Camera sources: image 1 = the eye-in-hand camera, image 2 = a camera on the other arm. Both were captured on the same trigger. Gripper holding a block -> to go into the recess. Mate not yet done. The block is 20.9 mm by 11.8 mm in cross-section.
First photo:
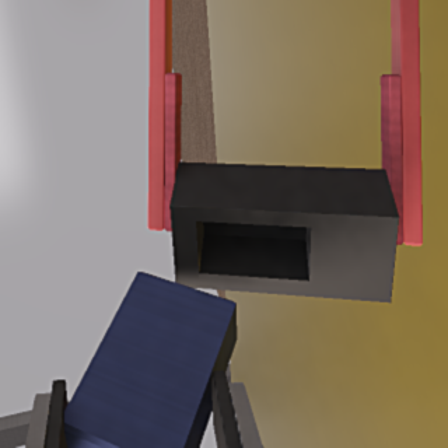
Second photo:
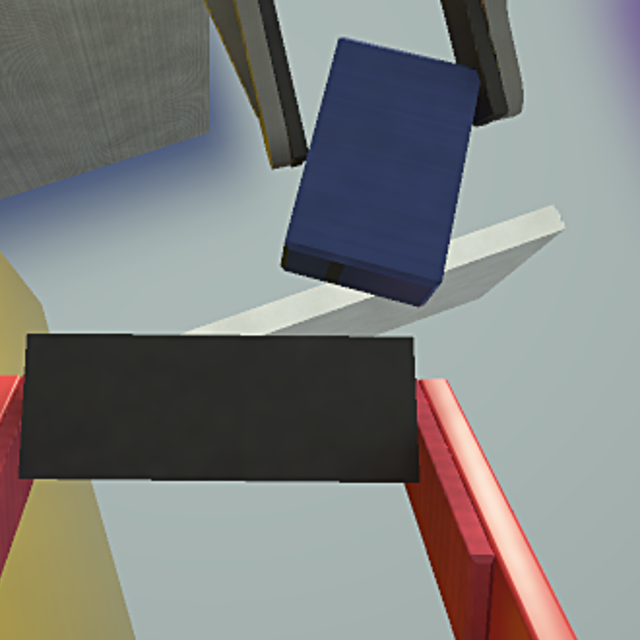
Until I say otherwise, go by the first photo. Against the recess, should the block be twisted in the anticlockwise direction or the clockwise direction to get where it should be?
anticlockwise
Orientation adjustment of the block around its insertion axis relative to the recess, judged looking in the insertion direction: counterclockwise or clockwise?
counterclockwise
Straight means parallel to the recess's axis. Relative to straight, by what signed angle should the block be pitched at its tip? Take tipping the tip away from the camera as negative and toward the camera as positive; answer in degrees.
-11°
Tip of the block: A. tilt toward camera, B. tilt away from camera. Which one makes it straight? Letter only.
B
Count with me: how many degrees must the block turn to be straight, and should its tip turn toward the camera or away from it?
11 degrees, away from the camera.
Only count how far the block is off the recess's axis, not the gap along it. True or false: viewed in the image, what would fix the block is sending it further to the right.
True
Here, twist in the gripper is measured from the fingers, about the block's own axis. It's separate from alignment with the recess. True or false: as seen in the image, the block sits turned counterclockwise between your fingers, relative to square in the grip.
True
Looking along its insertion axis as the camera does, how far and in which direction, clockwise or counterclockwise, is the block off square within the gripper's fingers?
It's 5° counterclockwise off square in the fingers.
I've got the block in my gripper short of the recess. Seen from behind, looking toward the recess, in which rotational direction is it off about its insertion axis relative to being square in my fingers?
Counter-clockwise
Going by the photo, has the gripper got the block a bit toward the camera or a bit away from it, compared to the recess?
A bit away from the camera, 8 mm.
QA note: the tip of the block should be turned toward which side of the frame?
Left
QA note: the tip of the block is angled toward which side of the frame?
Right
